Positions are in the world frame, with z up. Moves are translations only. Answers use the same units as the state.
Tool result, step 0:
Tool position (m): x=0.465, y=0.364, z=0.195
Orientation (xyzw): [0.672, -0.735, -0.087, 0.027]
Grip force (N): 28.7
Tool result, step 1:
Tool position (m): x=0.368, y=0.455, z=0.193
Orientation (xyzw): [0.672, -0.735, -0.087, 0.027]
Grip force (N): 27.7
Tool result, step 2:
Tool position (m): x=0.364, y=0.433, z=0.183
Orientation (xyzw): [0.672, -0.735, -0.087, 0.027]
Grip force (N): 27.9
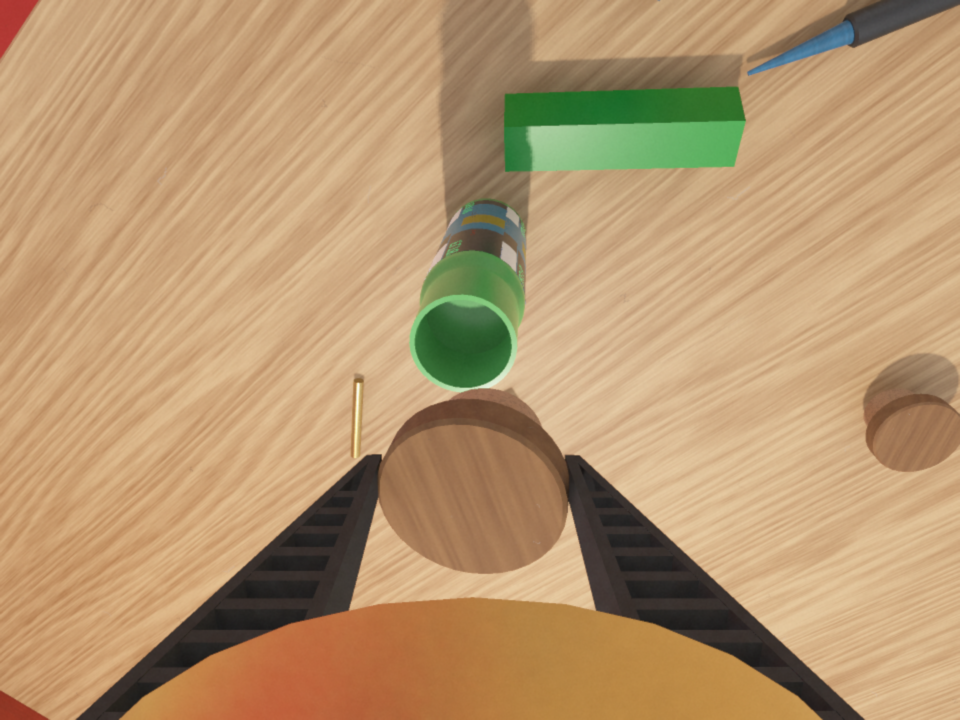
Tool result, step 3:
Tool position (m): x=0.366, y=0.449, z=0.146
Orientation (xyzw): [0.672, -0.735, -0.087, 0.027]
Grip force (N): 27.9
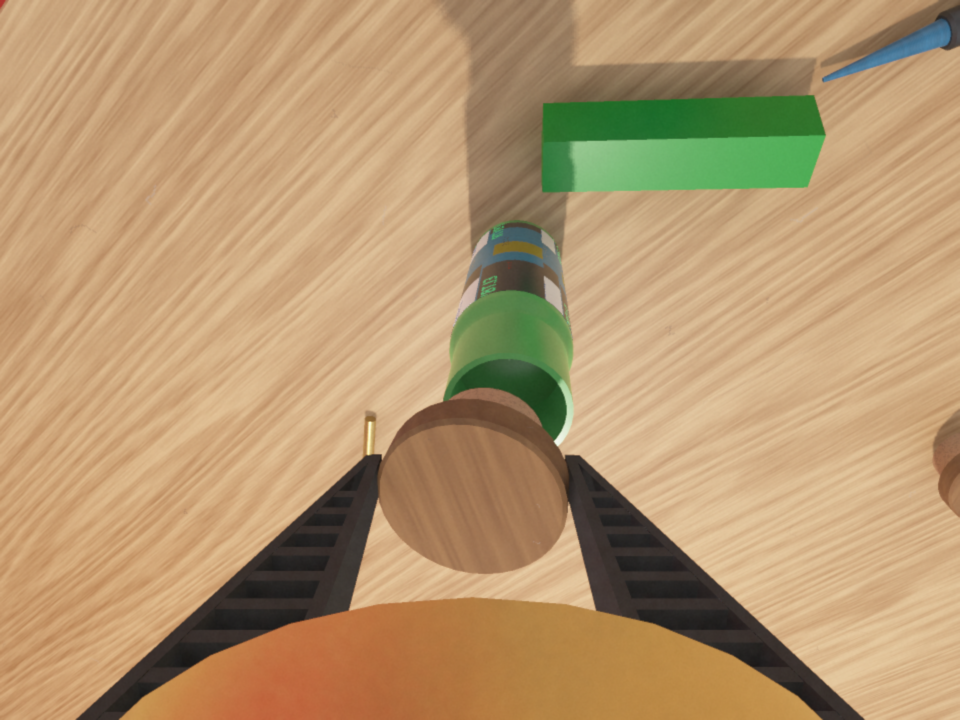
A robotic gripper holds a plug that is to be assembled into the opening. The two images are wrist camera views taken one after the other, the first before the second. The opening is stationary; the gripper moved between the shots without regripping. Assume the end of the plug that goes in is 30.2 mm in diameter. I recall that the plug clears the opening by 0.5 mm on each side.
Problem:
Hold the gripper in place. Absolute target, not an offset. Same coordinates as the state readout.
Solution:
x=0.366, y=0.449, z=0.146

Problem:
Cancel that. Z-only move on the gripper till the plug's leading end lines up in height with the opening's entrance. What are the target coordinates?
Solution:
x=0.366, y=0.449, z=0.138
